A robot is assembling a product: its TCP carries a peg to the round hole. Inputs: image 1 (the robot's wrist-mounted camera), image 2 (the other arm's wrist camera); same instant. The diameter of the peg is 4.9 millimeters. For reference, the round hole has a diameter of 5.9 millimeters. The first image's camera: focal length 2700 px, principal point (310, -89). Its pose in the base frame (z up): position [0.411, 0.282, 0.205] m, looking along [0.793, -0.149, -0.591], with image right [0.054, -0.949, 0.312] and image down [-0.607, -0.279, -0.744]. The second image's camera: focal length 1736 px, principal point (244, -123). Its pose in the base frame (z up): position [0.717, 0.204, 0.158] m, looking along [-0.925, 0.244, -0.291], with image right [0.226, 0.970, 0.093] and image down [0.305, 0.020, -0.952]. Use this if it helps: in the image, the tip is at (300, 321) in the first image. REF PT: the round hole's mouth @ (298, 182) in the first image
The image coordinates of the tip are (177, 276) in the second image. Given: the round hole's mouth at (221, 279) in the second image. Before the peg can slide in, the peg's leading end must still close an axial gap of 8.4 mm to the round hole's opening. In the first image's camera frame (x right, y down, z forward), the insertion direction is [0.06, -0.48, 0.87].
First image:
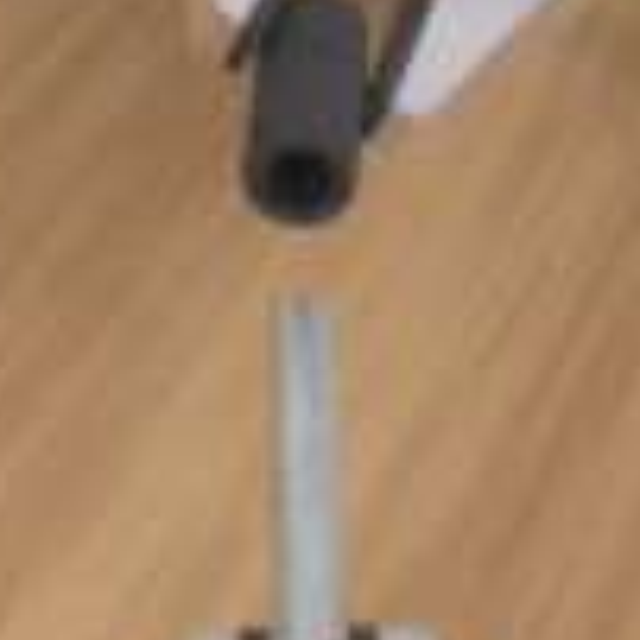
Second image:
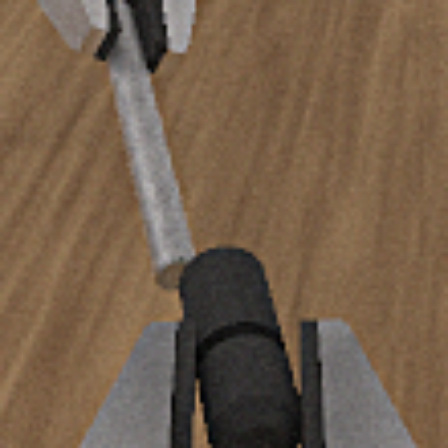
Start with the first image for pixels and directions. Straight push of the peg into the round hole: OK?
No. Swing the peg's back end 4° to the left and 4° away from the viewer, pivoting on its tip. Shift the peg 1.3 mm to the left and 6.8 mm toward the viewer. Then guide it straight in.
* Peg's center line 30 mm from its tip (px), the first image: (307, 580)
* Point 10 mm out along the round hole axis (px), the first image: (290, 259)
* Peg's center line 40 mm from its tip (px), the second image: (124, 58)
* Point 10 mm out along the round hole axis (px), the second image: (207, 220)
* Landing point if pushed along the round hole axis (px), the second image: (187, 328)
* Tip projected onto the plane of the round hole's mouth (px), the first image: (307, 254)
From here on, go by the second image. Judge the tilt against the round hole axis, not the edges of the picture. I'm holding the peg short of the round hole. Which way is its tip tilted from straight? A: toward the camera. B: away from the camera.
B
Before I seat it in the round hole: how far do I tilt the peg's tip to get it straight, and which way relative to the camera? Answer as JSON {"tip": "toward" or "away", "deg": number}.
{"tip": "toward", "deg": 5}
